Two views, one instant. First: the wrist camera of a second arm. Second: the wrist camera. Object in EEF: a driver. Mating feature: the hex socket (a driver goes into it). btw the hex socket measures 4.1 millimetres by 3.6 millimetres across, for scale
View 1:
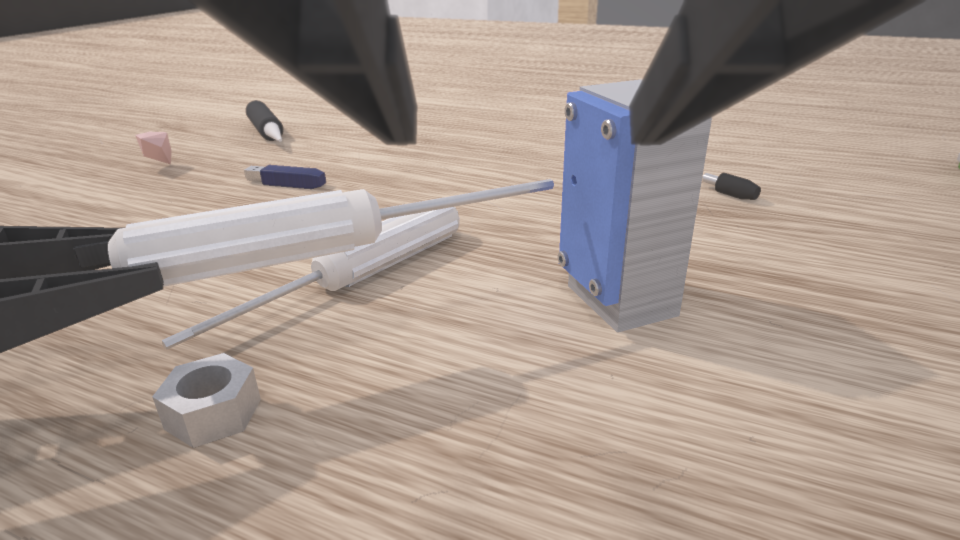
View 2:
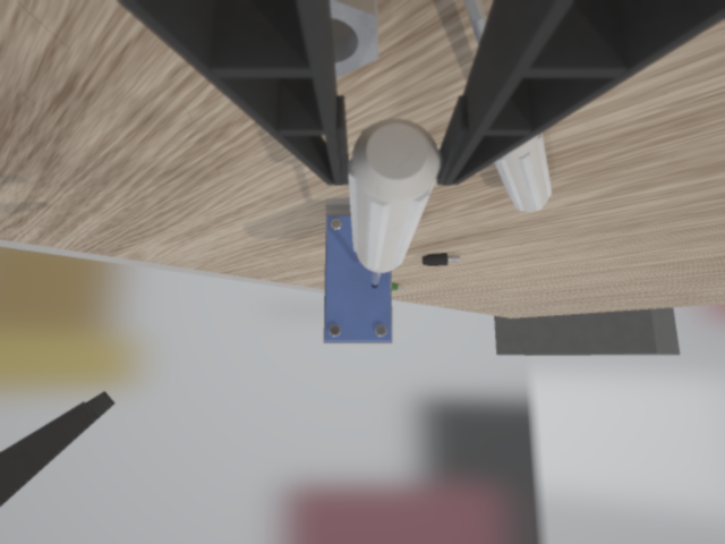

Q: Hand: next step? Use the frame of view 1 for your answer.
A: It's lined up and straight, so guide it straight in.
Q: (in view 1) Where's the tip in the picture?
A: [552, 183]
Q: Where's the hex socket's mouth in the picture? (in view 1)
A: [573, 180]
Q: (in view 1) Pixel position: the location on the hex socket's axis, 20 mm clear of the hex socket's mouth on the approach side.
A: [525, 188]
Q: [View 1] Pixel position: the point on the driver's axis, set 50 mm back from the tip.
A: [422, 206]
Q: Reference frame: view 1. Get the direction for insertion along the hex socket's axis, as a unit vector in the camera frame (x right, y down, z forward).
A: [0.93, -0.20, 0.32]
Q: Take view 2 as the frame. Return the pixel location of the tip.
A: [375, 282]
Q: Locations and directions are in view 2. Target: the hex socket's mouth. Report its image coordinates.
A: [374, 284]
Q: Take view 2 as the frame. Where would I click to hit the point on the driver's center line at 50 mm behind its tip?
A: [378, 260]
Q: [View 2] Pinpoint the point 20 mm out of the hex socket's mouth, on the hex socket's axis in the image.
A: [375, 278]
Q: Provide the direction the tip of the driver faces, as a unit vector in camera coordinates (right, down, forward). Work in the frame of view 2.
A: [0.00, 0.20, 0.98]
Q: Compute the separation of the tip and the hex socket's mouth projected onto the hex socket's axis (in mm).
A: 9.1 mm
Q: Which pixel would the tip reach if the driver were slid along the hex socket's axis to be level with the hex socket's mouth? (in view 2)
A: [374, 284]
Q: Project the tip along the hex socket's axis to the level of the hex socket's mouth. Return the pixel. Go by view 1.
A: [573, 180]
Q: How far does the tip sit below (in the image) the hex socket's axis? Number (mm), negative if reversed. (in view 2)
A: 0.1
